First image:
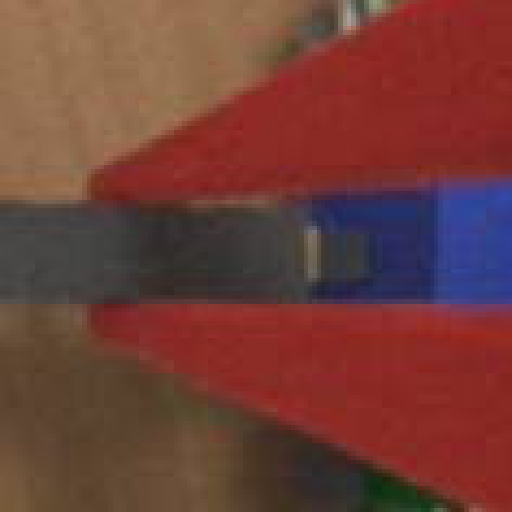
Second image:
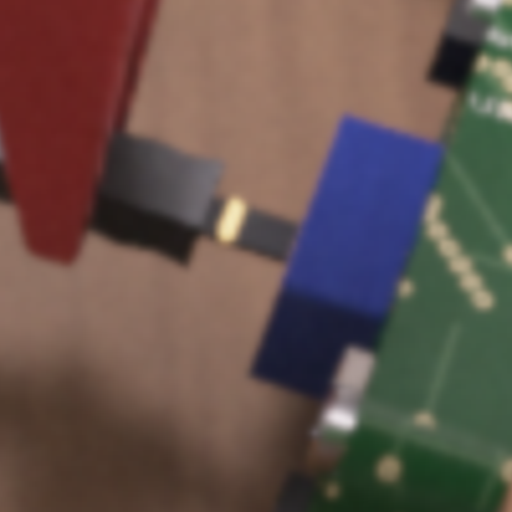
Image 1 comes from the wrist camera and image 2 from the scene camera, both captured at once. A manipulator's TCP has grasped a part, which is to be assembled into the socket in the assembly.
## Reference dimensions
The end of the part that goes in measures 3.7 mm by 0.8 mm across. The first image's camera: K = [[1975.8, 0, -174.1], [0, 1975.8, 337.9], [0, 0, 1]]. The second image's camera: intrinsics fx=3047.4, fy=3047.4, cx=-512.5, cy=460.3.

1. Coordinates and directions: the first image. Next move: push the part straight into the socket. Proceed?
Yes. It's lined up and straight, so slide it straight in.
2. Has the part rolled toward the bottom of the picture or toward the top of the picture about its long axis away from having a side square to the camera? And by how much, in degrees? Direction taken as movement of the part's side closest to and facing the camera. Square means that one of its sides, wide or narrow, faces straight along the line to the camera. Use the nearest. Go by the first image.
Can't tell exactly from this view: somewhere between 16 degrees up and 14 degrees down. I'd look again from closer, or from another side.
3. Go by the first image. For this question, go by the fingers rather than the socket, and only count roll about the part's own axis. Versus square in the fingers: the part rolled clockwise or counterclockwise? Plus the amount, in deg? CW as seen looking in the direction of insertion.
Hard to tell from this view: somewhere between 21 degrees clockwise and 10 degrees counterclockwise. I'd look again from closer, or from another side.
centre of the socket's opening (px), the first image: (365, 257)
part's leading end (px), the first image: (364, 255)
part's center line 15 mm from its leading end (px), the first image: (189, 253)
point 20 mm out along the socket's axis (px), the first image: (129, 255)
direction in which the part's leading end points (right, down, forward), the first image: [0.92, -0.01, 0.40]
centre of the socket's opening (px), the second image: (294, 246)
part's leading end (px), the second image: (293, 243)
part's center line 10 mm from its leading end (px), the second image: (173, 204)
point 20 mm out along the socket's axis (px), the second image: (57, 168)
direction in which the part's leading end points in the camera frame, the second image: [0.92, 0.34, -0.22]
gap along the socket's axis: 0.2 mm
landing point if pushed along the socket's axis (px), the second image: (295, 244)
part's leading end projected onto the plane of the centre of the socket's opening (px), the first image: (366, 255)
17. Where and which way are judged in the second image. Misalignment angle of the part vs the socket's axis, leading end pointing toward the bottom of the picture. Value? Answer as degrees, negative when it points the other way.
0
